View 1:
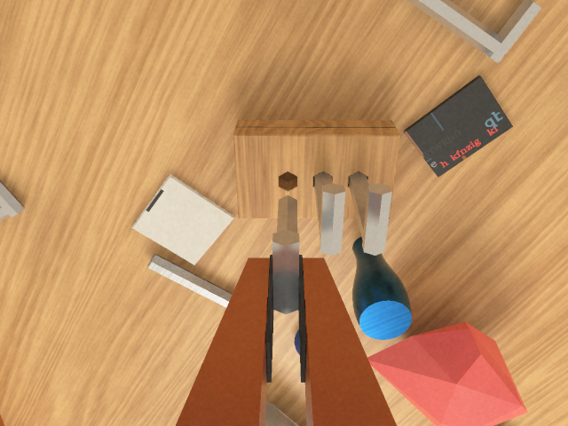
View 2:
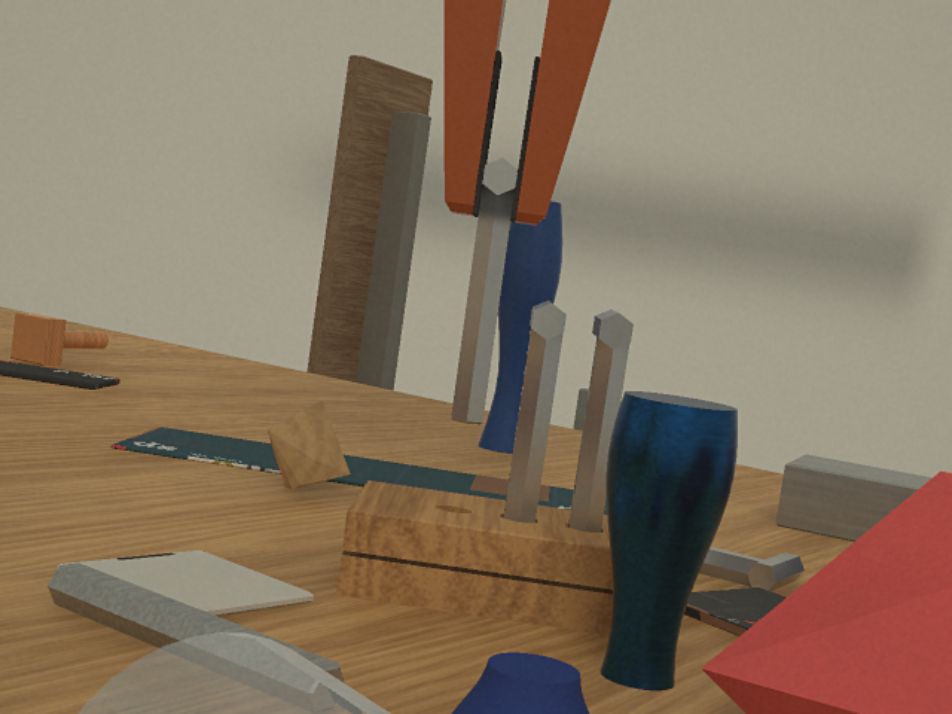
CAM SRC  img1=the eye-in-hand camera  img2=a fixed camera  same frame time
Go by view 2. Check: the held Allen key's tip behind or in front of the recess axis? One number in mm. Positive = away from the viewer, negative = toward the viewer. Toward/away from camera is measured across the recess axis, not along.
0.0
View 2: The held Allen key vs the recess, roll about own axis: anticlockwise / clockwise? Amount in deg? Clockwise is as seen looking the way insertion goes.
0°
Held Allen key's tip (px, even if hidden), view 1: (287, 203)
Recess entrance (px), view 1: (287, 181)
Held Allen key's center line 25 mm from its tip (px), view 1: (287, 245)
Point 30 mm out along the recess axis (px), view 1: (287, 224)
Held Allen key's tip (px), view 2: (466, 421)
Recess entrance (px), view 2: (454, 508)
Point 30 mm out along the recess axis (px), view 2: (476, 354)
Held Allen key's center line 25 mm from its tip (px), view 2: (484, 291)
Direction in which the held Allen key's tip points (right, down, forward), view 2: [-0.14, 0.99, 0.08]
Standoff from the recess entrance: 17.0 mm
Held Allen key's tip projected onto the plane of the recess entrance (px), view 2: (454, 508)
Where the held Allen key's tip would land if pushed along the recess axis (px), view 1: (287, 181)
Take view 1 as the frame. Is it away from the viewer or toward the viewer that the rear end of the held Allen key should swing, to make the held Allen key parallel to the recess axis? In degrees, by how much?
0°
